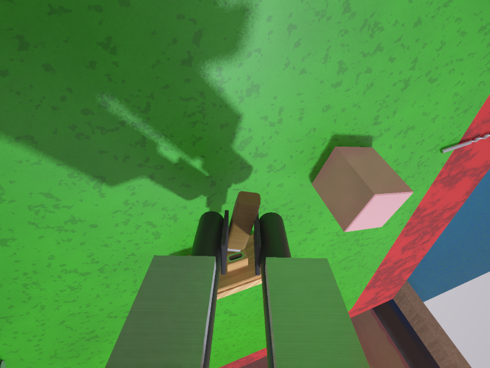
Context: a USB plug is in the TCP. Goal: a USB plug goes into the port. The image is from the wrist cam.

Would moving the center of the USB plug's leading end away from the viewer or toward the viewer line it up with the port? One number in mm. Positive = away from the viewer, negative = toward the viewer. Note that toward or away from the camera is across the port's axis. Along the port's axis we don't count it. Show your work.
Tip at [233, 249], port at [235, 256]
Gap along the axis ≈ 18.3 mm
Pushed straight in, it lands at [233, 265]
Its miss has a component of 8.5 px toward the viewer
Scale that way ≈ 1.52 px/mm
Offset = 8.5 / 1.52 = 5.6 mm
So: +5.6

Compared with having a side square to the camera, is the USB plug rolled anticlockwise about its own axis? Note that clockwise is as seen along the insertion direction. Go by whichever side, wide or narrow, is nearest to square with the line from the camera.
Yes

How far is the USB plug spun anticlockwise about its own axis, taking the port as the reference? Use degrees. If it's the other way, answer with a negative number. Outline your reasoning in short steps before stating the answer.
Across its tip, its midline runs from [225, 248] to [240, 250]
Matched to the port, that would run from [226, 251] to [240, 247]
So it's rolled about 22° clockwise
So: -22

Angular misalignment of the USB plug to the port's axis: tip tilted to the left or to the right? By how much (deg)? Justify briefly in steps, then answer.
Tip at [233, 249]
30 mm back along its center line: [242, 220]
If it were straight, that would be at [232, 217]
The difference has a component of 9.7 px to the right
At about 2.07 px/mm, that's 9.7 / 2.07 = 4.7 mm
Its rear end leans asin(4.7 / 30) = 9° that way, so its tip points to the left
So: Left, 9°

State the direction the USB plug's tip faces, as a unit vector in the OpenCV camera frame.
[-0.18, 0.62, 0.76]

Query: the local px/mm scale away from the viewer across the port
1.5

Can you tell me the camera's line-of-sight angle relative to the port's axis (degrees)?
29°
